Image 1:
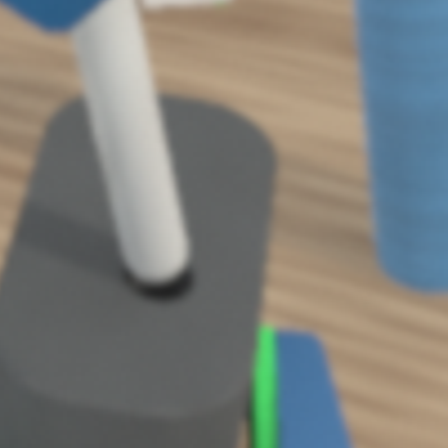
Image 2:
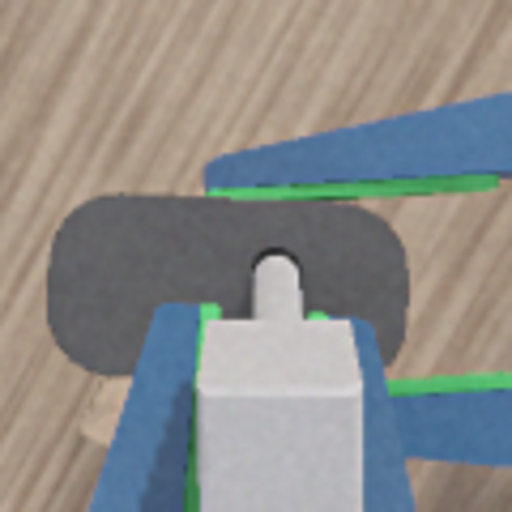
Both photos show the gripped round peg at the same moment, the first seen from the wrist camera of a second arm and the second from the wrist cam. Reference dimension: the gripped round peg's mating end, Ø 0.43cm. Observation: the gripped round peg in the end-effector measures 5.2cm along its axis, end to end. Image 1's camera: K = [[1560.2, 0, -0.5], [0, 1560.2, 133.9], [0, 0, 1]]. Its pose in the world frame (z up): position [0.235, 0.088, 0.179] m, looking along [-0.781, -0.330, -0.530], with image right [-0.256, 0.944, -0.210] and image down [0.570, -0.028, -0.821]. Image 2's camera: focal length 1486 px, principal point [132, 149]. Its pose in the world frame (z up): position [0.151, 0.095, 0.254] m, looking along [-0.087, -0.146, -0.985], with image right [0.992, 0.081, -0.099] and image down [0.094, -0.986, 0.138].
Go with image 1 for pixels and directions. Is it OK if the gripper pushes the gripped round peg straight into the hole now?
Not yet. Swing the gripped round peg's tail end 16 degrees right, pivoting on its tip. Then push it straight in.
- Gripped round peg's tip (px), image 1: [160, 273]
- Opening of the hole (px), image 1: [158, 275]
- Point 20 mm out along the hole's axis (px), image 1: [193, 34]
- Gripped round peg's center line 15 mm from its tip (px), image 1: [120, 94]
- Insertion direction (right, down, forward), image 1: [-0.05, 0.80, 0.60]
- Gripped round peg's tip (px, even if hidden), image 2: [276, 272]
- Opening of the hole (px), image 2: [276, 273]
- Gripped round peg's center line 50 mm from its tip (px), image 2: [280, 455]
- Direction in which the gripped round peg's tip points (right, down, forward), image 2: [0.09, -0.15, 0.98]
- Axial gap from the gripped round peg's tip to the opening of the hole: 0.2 mm
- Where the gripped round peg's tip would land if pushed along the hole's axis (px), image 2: [276, 272]
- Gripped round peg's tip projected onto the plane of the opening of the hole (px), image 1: [160, 276]
